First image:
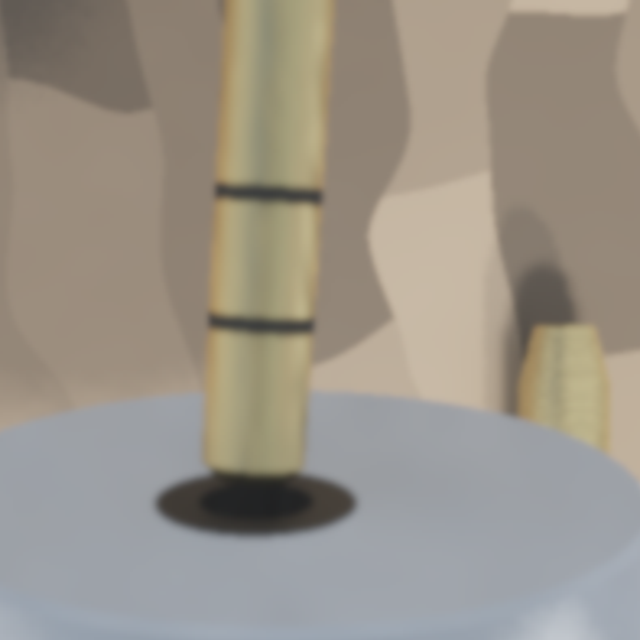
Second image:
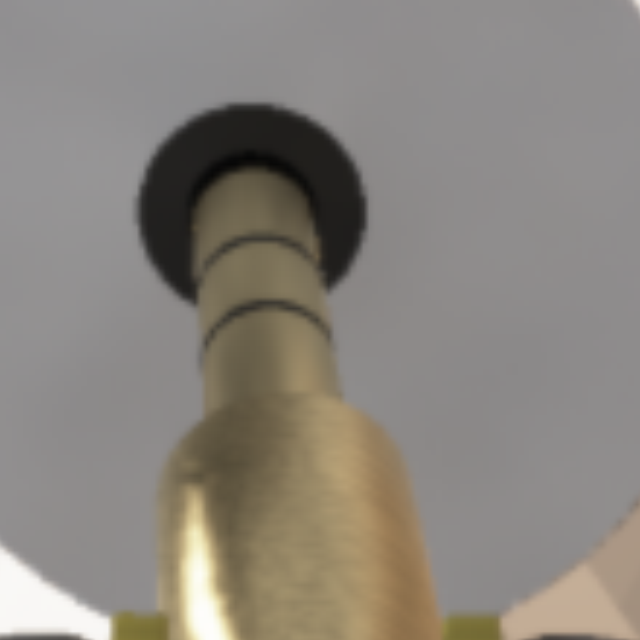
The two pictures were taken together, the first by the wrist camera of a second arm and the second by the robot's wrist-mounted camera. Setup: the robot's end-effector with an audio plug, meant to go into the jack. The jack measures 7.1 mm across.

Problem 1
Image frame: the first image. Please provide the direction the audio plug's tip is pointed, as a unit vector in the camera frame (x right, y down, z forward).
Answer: [-0.06, 0.99, 0.15]
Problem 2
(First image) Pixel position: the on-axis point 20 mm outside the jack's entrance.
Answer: (254, 170)
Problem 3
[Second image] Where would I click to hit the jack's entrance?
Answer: (251, 213)
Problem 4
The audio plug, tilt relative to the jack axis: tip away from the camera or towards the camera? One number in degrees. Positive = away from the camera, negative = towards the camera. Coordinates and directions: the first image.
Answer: -7.6
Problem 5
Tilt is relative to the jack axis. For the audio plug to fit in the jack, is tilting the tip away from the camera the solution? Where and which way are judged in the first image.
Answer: Yes
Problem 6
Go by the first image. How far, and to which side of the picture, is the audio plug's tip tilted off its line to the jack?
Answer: 3.6° to the left
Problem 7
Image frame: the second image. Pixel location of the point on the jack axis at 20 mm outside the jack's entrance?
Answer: (241, 336)
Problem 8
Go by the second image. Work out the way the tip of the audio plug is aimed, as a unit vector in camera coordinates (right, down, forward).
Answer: [-0.06, -0.40, 0.91]
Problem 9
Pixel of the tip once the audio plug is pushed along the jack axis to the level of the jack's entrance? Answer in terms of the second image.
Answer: (252, 209)
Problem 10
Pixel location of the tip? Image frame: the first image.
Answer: (252, 478)
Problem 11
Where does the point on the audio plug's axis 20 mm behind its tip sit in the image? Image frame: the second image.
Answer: (272, 394)
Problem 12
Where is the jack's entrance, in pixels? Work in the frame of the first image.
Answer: (255, 501)
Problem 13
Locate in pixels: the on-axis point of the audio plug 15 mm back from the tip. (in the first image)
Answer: (266, 229)
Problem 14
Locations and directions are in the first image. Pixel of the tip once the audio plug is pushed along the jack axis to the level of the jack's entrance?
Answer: (252, 502)
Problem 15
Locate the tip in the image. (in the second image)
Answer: (252, 217)
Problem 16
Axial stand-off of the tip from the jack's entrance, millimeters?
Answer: 2 mm
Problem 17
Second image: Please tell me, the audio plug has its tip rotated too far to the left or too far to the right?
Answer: Too far to the left.
